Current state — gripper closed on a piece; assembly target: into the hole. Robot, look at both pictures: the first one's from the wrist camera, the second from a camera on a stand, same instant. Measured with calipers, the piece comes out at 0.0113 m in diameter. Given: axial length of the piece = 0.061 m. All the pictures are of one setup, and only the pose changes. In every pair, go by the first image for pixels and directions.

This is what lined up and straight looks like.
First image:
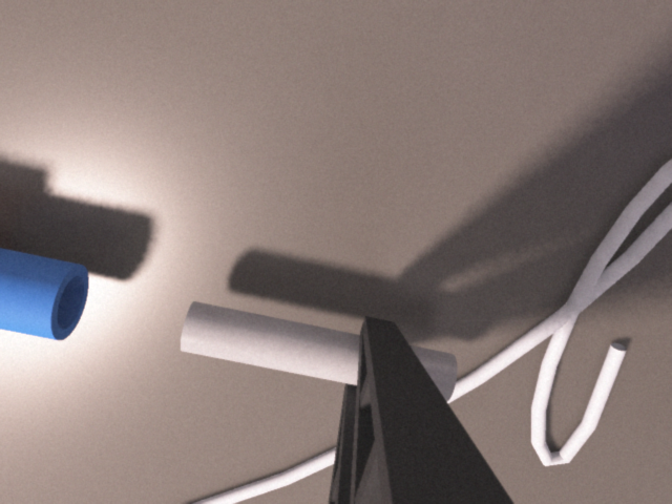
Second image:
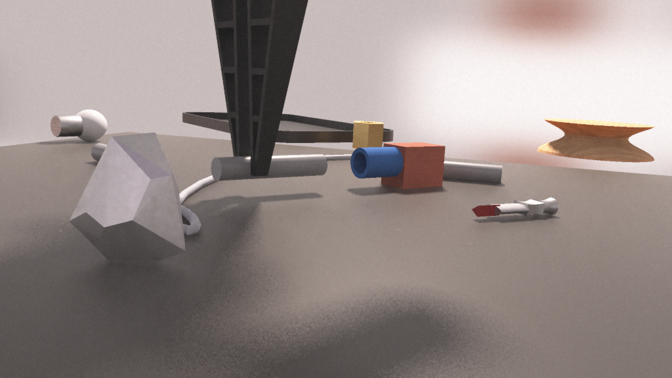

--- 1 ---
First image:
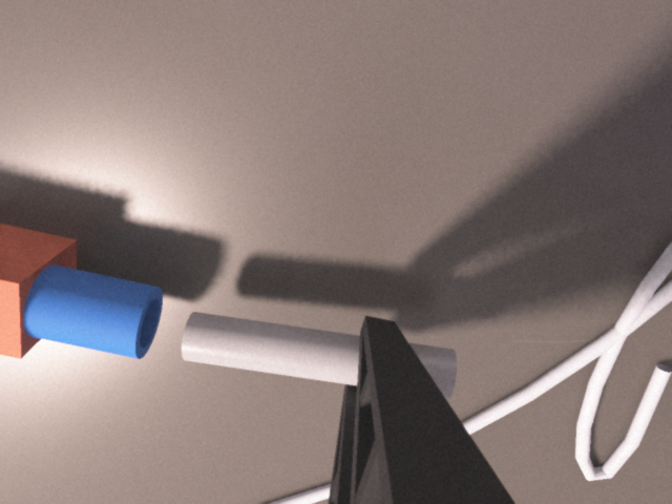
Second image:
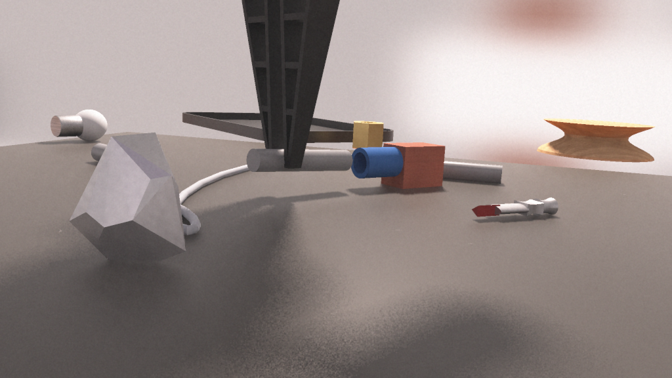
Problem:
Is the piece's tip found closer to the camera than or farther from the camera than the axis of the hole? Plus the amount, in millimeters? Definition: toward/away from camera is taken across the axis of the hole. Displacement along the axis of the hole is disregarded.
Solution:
Closer, 1.5 mm
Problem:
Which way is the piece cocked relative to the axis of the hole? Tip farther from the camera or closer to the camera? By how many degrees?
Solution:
Farther, 6°
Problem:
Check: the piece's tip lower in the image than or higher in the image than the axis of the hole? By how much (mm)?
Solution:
Lower, 1.0 mm

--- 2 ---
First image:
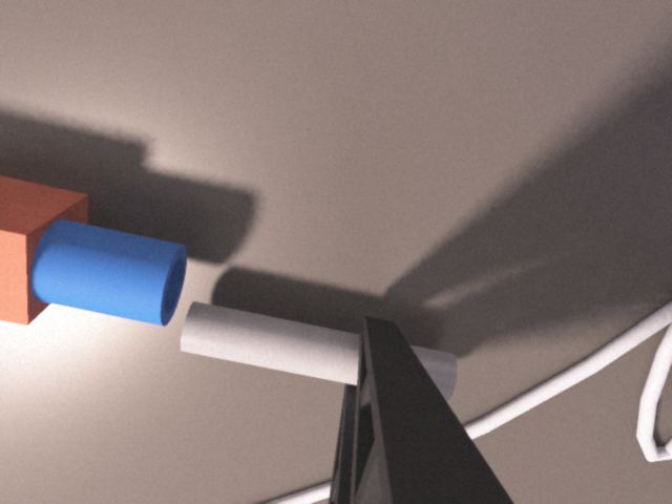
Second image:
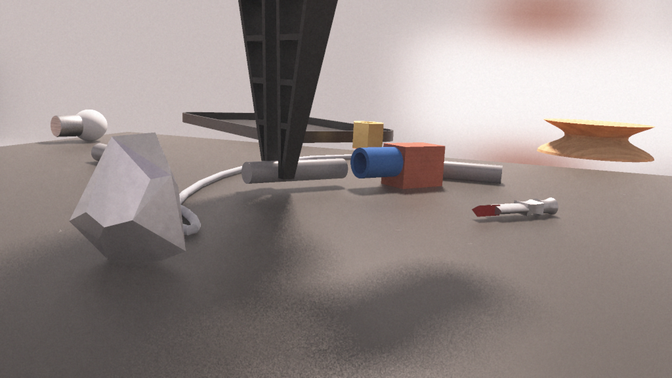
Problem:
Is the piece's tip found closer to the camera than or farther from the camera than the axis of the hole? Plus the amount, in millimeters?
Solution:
Farther, 10.6 mm
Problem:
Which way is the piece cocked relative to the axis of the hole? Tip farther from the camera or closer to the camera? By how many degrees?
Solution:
0°
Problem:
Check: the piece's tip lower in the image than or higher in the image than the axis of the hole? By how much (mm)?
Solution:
Lower, 7.8 mm

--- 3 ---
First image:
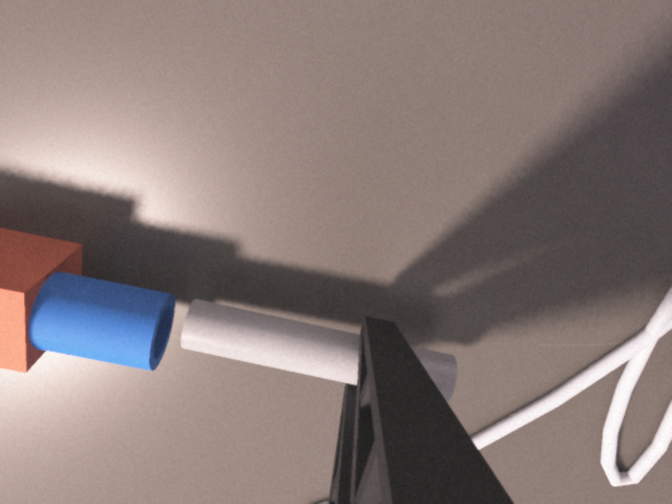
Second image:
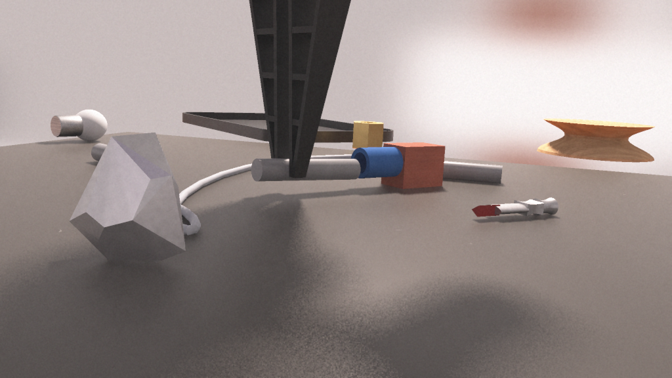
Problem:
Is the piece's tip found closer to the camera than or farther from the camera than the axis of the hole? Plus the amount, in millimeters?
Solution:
Farther, 1.6 mm
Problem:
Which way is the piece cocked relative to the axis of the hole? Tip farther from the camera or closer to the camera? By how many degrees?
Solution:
Farther, 2°
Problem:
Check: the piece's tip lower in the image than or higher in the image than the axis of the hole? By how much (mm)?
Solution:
Higher, 3.0 mm

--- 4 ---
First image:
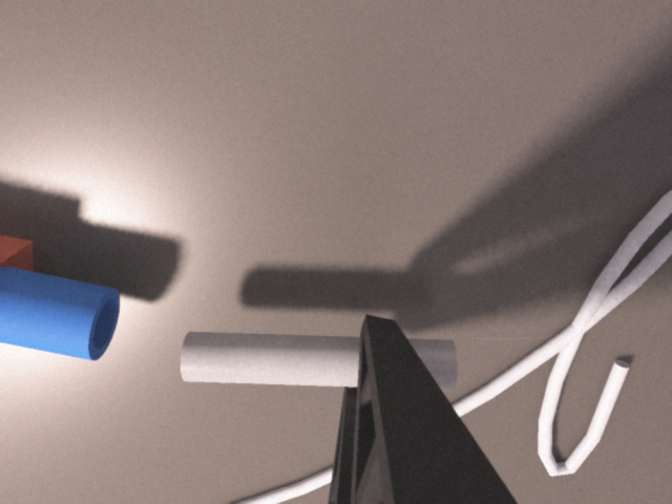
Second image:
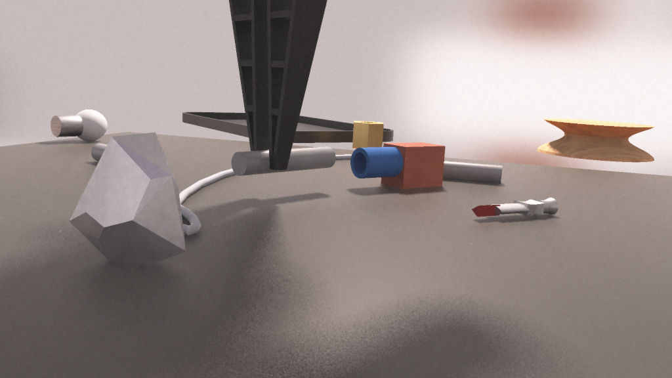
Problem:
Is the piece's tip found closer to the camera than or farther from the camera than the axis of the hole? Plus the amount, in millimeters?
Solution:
Closer, 2.0 mm
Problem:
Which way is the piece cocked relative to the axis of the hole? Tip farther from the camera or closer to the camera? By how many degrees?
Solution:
Farther, 7°
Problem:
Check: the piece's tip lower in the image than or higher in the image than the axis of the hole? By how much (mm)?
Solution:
Lower, 3.4 mm

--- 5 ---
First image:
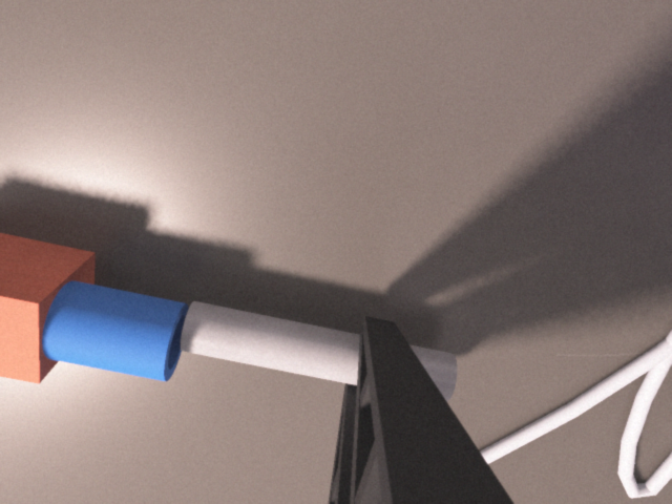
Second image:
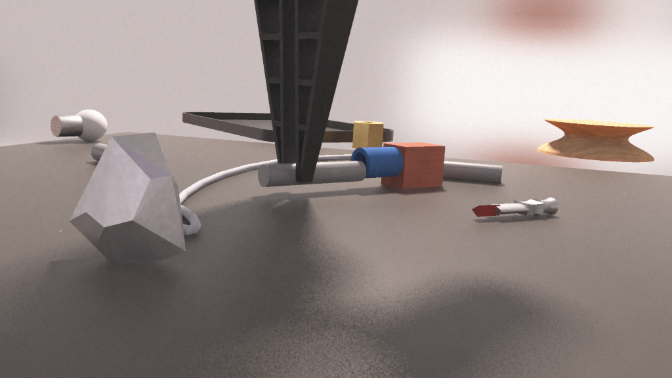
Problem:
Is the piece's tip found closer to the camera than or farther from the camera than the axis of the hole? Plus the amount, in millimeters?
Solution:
Farther, 2.2 mm
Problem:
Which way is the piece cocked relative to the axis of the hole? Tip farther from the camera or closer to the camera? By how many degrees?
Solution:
0°
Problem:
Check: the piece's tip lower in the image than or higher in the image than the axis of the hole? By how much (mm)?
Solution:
Higher, 3.9 mm
